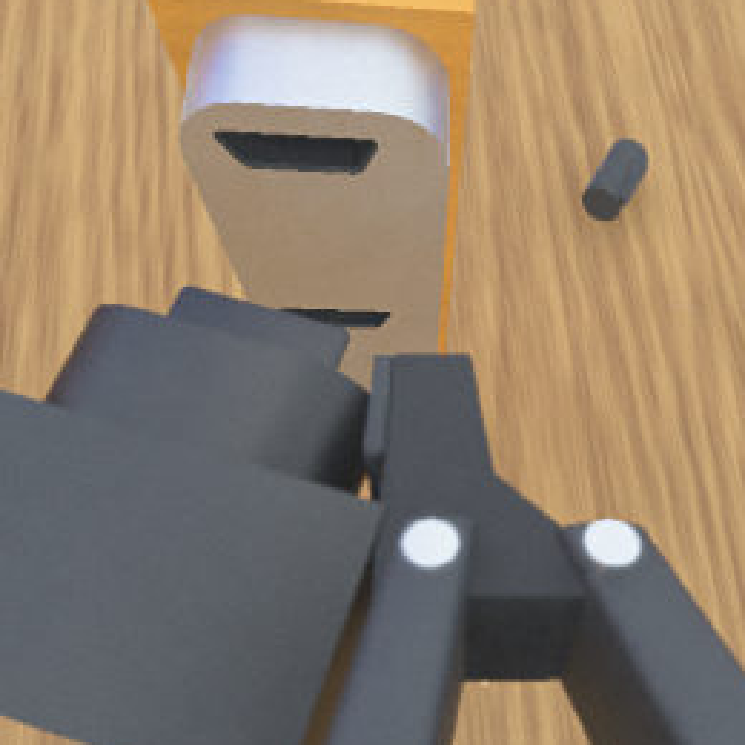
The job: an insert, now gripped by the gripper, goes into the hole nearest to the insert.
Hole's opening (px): (299, 153)
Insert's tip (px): (272, 318)
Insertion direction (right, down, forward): [-0.01, -0.95, 0.30]
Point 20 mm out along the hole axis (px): (289, 271)
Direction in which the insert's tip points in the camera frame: [0.29, -0.91, 0.31]
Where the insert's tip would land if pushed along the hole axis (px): (291, 114)
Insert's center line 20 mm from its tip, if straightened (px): (257, 474)

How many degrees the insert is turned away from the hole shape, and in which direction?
4° counterclockwise

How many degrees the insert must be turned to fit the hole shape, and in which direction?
4° clockwise

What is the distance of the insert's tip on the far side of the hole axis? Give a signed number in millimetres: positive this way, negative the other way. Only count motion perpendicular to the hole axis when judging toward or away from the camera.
-7

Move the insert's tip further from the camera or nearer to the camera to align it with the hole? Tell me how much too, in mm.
7 mm further

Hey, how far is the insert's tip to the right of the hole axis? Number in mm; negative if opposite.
-2

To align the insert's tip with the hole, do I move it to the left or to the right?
Right

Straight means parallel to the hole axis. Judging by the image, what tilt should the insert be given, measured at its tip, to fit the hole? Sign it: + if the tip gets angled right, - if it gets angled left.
-17°

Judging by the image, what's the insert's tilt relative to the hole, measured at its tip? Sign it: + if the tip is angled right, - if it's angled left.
17°
